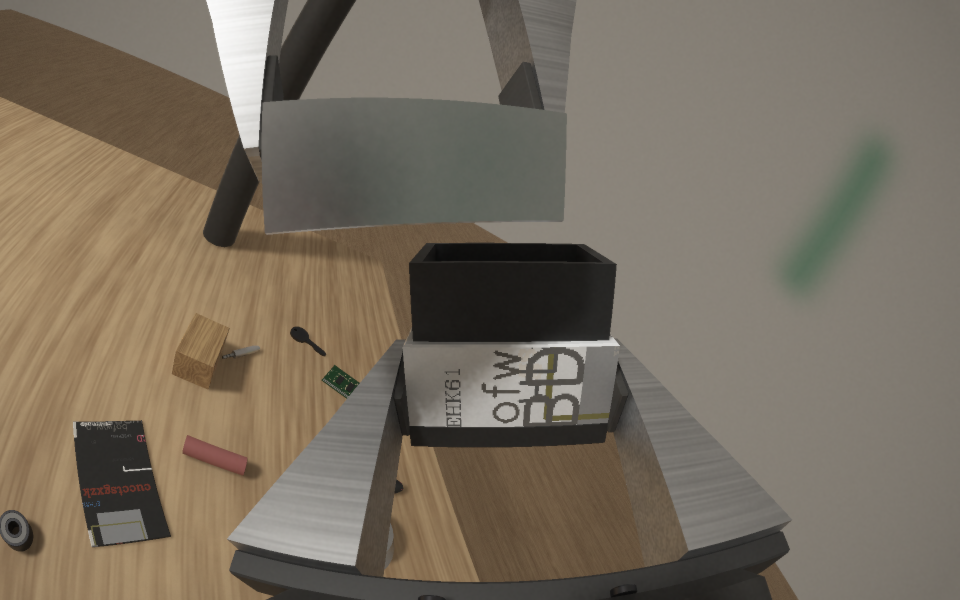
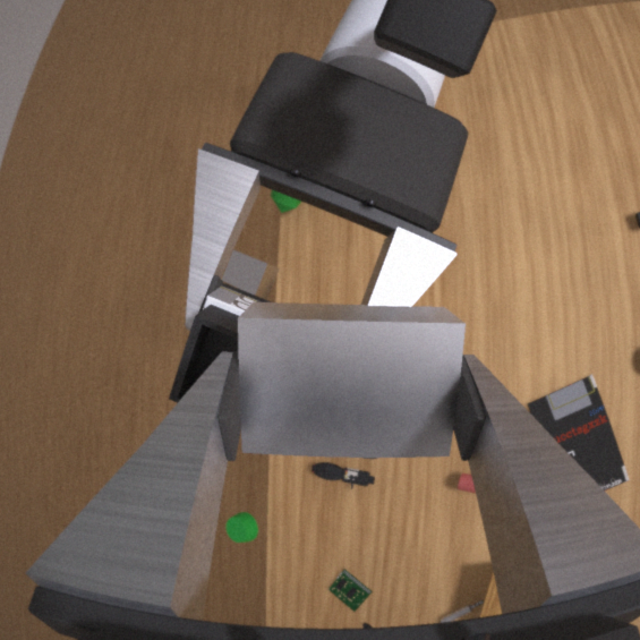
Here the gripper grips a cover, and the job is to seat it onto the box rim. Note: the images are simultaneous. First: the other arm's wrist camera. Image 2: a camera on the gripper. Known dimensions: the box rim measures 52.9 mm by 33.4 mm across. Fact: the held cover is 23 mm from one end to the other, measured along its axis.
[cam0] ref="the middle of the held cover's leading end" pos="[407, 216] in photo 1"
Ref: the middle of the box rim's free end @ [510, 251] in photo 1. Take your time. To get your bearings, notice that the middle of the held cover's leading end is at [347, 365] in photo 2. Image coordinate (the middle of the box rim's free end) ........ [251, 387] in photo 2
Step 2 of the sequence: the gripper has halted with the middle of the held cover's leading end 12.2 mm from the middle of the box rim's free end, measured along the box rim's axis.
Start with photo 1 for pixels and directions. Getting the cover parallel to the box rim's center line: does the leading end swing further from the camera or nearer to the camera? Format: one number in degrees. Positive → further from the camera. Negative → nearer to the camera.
0

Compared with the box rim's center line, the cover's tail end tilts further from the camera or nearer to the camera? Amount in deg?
0°

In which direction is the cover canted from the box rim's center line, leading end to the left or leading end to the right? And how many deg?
Left, 1°

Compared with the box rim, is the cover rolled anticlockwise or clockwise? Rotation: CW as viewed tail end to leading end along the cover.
Anticlockwise

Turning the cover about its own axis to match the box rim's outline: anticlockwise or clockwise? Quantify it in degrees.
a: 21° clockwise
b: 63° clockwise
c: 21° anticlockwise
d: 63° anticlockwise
a

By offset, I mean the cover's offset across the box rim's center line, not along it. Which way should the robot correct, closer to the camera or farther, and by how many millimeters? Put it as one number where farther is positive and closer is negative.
+22.7 mm

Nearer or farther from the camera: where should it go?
farther

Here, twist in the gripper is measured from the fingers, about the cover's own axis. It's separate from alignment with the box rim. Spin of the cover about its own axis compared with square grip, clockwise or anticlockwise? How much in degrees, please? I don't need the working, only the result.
0°
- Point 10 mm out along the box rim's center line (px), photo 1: [510, 216]
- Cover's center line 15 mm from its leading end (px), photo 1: [407, 150]
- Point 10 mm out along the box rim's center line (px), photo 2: [246, 399]
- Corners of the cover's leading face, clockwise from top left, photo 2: [253, 301], [444, 306], [433, 422], [255, 418]
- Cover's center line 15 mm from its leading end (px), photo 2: [349, 382]
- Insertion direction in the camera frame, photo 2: [0.02, -0.18, 0.98]
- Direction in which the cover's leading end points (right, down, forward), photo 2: [0.03, -0.17, 0.98]
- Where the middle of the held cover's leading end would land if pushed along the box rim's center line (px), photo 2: [345, 354]
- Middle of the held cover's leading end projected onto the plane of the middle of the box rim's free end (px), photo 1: [409, 269]
